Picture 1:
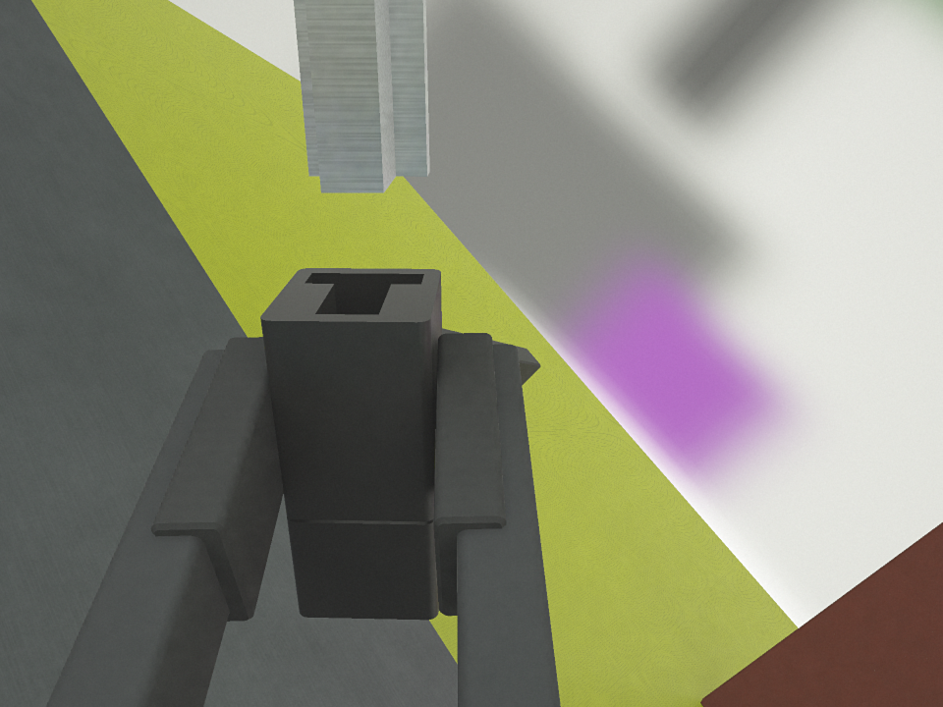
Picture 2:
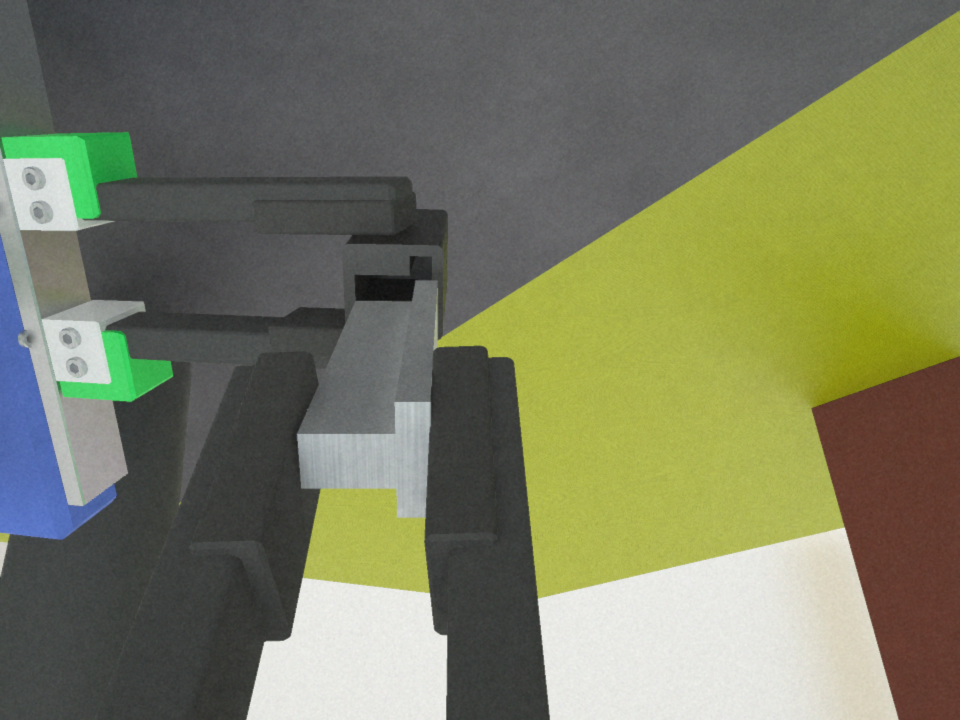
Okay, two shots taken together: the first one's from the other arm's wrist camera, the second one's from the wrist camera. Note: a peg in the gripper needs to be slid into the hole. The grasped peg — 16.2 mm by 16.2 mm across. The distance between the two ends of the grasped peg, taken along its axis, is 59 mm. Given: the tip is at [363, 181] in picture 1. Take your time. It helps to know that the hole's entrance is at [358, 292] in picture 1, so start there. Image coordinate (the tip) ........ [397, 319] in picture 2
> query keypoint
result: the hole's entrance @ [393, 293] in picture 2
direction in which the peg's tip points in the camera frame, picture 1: [0.00, 0.92, 0.40]
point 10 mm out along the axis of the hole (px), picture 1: [353, 220]
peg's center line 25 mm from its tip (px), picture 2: [387, 364]
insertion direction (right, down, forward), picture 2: [-0.02, -0.35, 0.94]
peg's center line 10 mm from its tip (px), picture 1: [358, 100]
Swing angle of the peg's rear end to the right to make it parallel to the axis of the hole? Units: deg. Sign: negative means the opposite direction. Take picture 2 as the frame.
-1
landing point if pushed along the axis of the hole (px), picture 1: [370, 287]
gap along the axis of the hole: 14.8 mm
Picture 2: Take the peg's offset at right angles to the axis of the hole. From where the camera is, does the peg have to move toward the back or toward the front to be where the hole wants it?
front
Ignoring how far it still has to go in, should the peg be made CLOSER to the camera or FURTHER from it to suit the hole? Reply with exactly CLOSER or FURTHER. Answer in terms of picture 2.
CLOSER
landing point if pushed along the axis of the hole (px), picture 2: [402, 299]
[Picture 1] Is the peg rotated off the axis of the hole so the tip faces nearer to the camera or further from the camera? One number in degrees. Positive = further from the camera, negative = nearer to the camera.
-1
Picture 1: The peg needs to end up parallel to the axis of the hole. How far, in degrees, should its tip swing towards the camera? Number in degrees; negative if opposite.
-1
